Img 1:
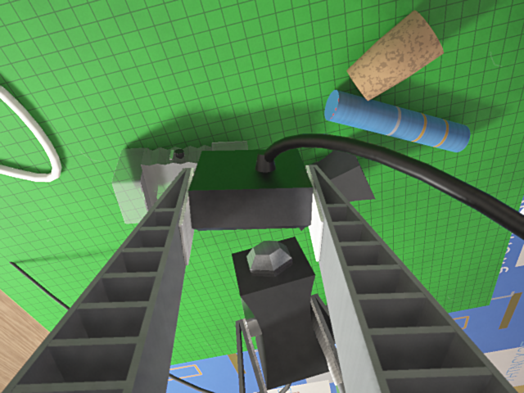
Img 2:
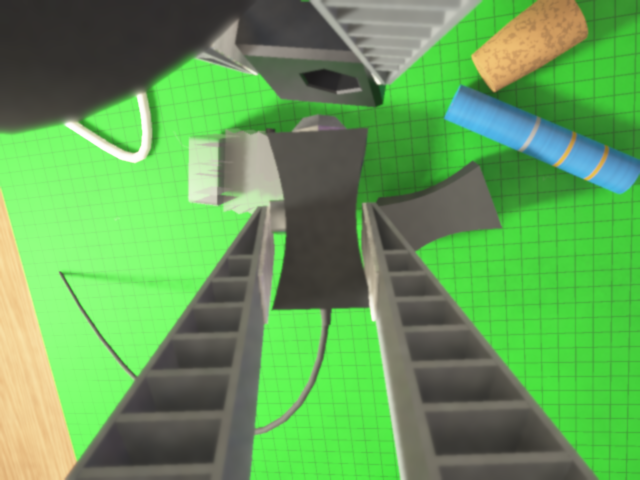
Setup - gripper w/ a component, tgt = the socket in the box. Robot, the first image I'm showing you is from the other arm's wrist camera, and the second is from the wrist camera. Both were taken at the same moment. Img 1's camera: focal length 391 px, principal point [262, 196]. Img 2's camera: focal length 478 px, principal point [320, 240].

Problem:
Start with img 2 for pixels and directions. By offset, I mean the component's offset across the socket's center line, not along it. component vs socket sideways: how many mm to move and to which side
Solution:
1.6 mm, right
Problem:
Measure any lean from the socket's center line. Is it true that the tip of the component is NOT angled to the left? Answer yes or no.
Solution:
no
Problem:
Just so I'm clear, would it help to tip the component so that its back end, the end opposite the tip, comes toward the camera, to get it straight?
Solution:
No
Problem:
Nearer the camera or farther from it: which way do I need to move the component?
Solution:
Farther from it.
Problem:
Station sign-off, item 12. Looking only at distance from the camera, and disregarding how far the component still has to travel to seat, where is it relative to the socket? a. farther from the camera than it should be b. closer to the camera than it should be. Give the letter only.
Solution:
b
